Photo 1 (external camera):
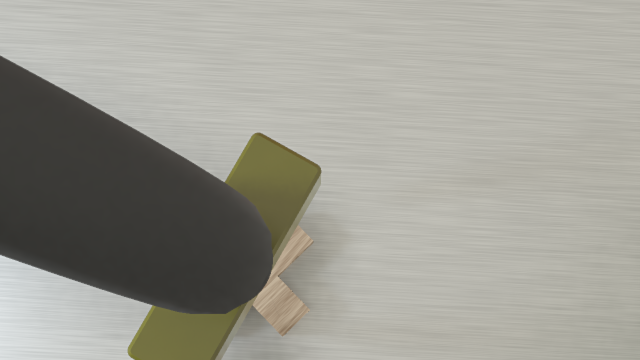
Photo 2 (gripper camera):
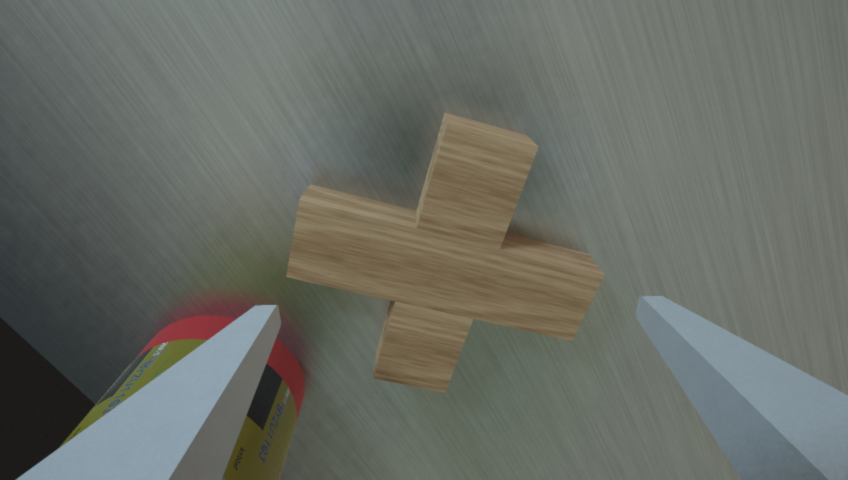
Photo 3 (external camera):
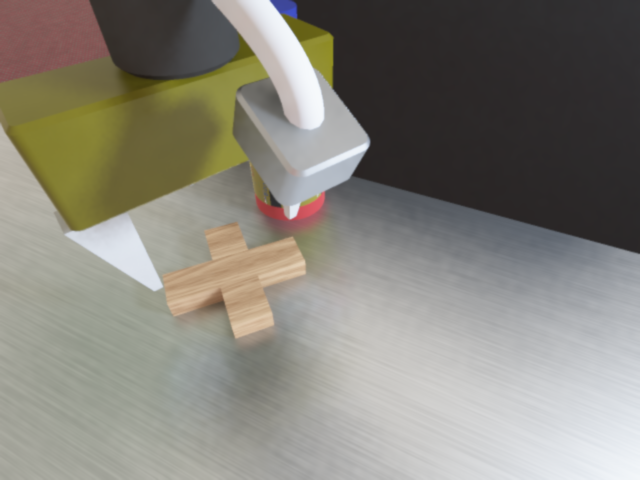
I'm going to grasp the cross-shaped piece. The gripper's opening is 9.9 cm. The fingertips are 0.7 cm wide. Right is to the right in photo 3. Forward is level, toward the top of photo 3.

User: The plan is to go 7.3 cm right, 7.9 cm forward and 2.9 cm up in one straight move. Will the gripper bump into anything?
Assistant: No.
